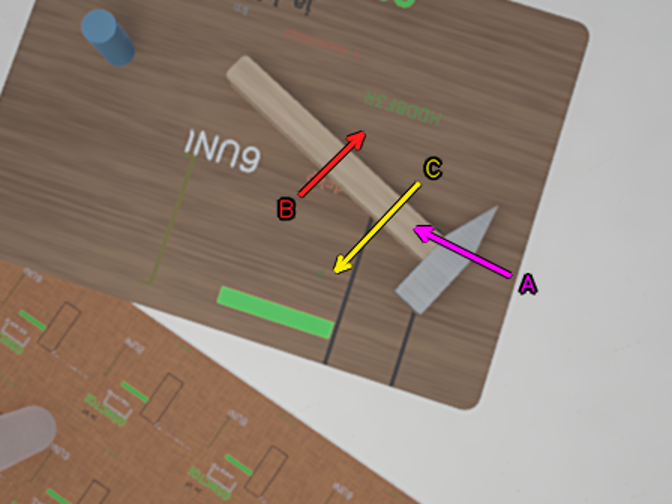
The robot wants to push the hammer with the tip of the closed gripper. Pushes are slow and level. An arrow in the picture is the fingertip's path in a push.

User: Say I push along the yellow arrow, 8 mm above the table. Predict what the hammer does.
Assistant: It slides, and turns counterclockwise by about 60° (seen from above).
